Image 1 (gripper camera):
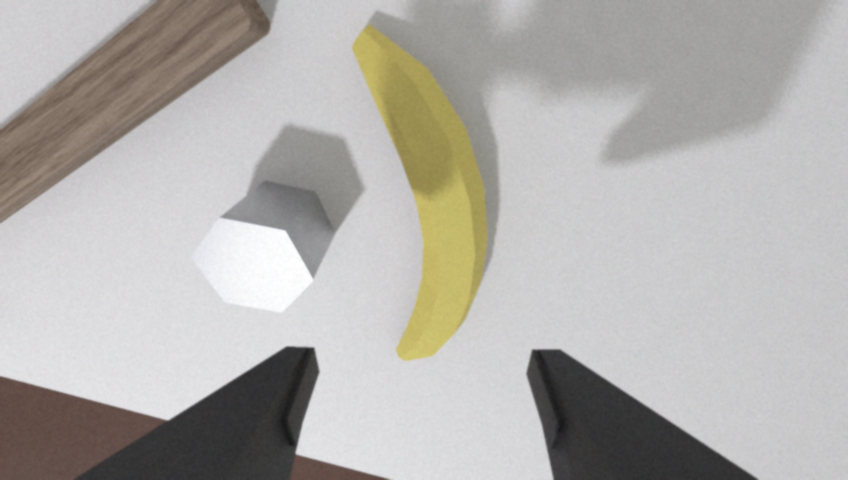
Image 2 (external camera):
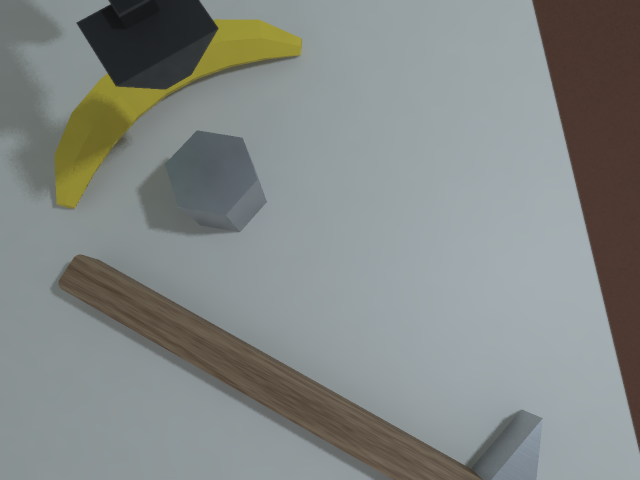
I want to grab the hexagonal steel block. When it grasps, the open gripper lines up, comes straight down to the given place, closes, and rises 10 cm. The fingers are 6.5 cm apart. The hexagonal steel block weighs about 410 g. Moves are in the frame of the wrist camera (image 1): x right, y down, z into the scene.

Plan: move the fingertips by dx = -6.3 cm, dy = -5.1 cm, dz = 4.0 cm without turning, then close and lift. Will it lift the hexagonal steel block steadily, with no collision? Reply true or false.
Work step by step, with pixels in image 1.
Open fingertips: (198, 205) and (350, 207)
Their height above the table: 1.3 cm
Way in: clear.
The fingers overlap it by 2.5 cm from their tips.
Width at the pads: 3.9 cm
Once gripped, the pads press on it about 15° from head-on.
Weight: about 410 g
Center of mass: (272, 243), 1.6 cm horizontally from the middle of where it's gripped
The pads can hold that.
Answer: true

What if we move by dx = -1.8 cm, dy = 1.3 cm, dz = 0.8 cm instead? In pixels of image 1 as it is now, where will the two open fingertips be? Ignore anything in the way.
(272, 387) and (467, 390)

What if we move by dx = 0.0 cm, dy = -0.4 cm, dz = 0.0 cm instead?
(317, 345) and (528, 347)

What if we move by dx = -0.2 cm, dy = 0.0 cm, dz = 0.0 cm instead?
(311, 358) and (522, 361)

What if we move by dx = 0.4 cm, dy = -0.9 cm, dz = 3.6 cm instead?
(355, 305) and (511, 306)

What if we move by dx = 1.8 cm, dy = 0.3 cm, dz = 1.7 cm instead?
(383, 349) and (563, 351)

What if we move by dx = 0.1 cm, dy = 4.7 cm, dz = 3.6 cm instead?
(347, 441) and (503, 443)

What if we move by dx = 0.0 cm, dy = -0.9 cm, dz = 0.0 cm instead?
(317, 330) and (528, 332)

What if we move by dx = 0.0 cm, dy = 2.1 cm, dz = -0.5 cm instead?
(312, 436) and (533, 438)
